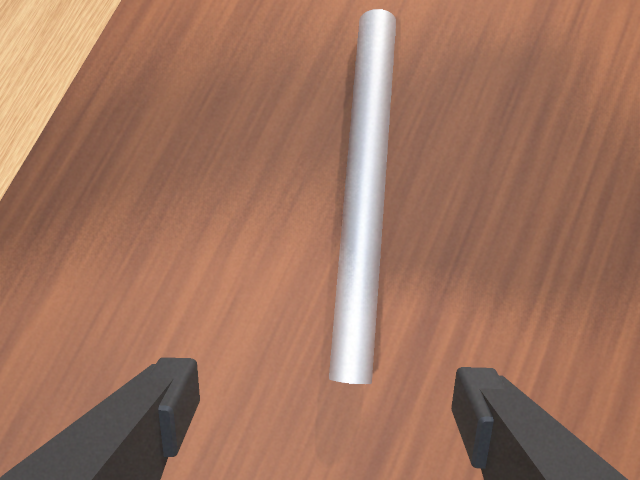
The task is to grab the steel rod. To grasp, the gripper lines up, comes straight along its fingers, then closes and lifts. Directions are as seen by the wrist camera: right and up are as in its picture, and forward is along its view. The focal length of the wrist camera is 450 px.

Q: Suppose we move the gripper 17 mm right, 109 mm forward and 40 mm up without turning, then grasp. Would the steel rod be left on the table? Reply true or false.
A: false

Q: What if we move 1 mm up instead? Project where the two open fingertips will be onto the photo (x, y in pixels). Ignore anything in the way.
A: [199, 377] and [453, 385]

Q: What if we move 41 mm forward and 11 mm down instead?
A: [238, 372] and [409, 378]

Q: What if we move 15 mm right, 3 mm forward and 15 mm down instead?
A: [282, 453] and [528, 462]

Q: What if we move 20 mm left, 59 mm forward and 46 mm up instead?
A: [185, 180] and [334, 184]

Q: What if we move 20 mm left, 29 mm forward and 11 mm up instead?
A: [153, 301] and [341, 307]

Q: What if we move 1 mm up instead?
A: [199, 374] and [453, 382]
